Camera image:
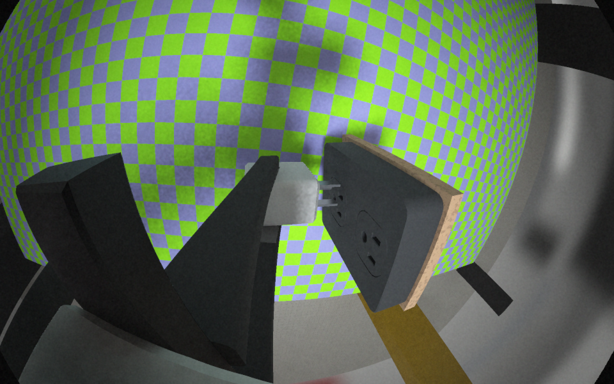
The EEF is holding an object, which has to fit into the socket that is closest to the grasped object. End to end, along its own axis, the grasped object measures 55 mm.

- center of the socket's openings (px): (336, 201)
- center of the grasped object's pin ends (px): (334, 189)
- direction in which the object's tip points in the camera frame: [0.96, -0.03, 0.26]
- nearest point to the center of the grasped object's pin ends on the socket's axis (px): (330, 202)
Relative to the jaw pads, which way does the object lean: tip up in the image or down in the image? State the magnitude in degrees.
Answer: 5 degrees down
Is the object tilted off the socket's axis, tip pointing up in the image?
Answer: no
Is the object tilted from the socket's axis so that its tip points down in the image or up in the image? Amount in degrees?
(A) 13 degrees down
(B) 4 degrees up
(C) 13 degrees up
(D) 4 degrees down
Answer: D
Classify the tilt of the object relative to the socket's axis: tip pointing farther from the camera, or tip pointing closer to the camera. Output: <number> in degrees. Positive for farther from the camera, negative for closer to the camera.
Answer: 3
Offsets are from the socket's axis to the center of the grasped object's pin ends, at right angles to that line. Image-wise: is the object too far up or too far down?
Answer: Too far up
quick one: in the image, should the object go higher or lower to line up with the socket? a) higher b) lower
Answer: b
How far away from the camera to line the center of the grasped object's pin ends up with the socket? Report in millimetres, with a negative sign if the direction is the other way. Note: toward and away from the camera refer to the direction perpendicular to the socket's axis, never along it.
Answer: 10
